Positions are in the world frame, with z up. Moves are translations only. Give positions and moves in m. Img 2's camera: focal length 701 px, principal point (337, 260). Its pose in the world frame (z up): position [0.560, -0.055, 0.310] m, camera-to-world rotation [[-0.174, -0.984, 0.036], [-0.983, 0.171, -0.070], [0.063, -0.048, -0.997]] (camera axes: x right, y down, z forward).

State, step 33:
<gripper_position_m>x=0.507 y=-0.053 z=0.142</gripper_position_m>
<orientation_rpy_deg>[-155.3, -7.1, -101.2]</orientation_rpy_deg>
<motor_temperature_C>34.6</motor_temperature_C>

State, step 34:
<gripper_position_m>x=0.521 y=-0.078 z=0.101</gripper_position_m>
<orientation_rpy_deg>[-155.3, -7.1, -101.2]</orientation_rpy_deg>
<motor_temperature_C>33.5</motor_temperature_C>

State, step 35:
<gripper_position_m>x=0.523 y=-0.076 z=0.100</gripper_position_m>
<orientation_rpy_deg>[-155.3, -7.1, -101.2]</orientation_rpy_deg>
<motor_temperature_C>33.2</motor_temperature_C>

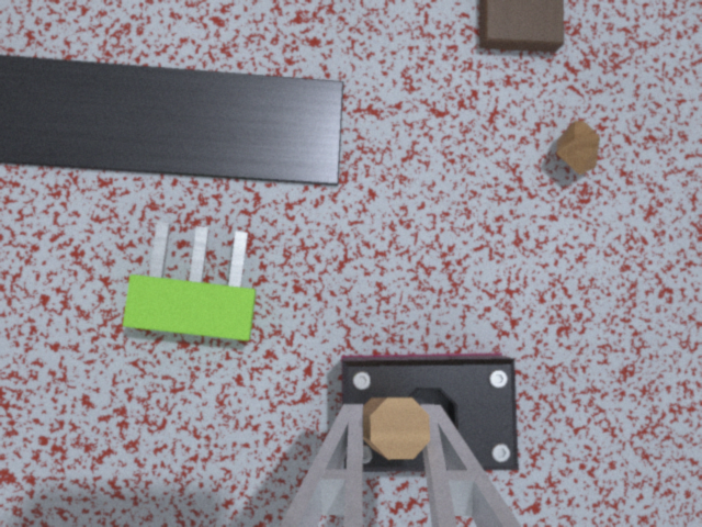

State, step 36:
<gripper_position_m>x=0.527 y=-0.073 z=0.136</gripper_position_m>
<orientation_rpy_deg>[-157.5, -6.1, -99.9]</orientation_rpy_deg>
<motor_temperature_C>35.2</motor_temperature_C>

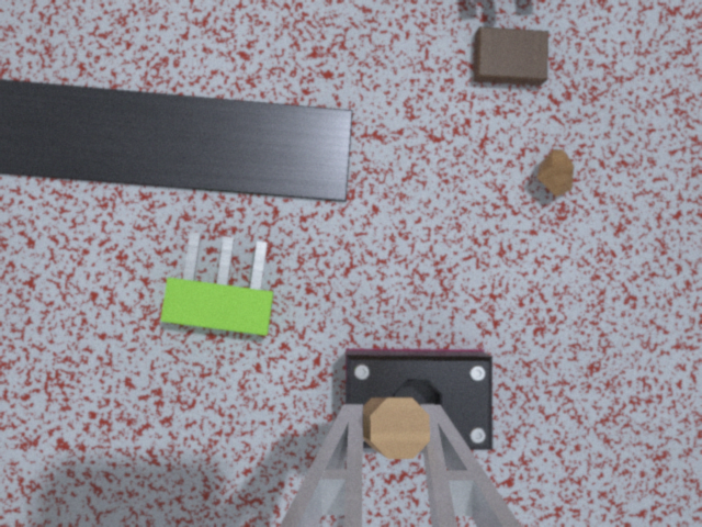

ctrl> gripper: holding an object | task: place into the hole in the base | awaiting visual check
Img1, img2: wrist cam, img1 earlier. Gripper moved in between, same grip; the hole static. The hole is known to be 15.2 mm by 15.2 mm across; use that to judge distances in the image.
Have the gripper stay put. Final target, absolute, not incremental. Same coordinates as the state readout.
x=0.527 y=-0.073 z=0.136
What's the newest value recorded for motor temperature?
35.2 C
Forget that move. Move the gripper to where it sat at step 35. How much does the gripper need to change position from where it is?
x=-0.004 y=-0.003 z=-0.036
